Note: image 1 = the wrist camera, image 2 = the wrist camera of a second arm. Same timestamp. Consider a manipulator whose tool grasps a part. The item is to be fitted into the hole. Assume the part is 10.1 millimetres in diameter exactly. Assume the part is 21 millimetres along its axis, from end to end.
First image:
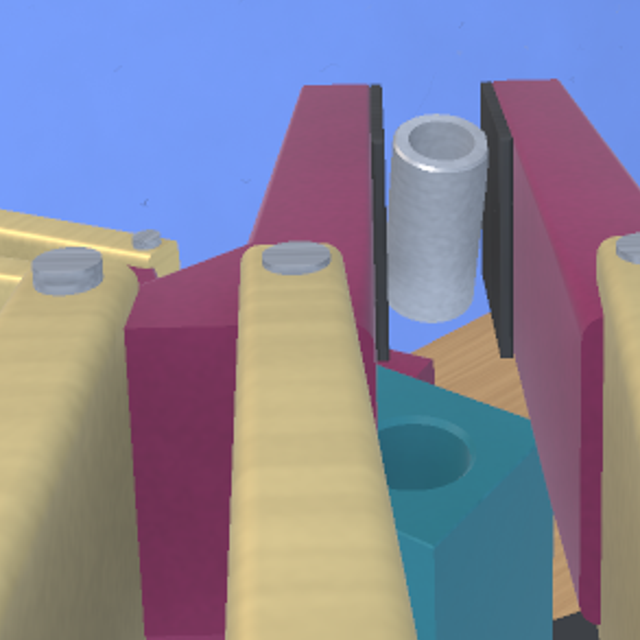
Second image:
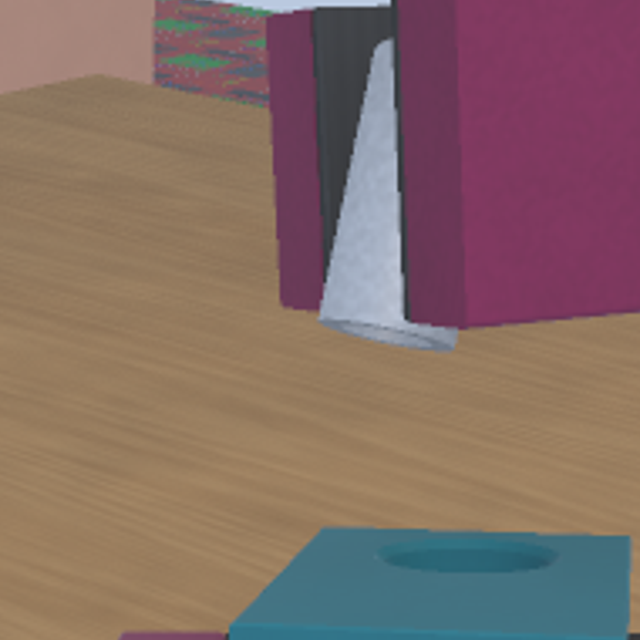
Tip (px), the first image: (428,290)
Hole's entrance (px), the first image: (412,451)
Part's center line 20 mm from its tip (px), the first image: (441,144)
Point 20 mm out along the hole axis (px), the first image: (409,285)
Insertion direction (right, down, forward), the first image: [0.03, 0.97, 0.25]
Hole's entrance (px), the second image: (467,555)
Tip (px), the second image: (386,335)
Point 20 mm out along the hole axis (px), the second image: (472,284)
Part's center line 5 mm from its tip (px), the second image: (400,268)
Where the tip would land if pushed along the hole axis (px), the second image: (384,556)
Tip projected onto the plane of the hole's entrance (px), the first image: (430,420)
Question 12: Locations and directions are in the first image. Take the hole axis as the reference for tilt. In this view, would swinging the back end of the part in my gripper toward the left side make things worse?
No
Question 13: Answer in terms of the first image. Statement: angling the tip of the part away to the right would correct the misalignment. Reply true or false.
true
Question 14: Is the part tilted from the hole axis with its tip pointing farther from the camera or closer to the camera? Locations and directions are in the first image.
Farther
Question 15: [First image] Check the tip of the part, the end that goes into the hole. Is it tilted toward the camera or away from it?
Away from it
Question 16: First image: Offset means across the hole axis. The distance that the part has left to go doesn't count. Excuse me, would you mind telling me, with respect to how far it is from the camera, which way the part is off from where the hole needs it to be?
Too far from the camera
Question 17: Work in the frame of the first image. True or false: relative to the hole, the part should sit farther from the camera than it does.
False
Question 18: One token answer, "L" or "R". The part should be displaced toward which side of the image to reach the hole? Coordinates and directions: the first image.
L
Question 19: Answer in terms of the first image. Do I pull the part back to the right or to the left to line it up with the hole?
left
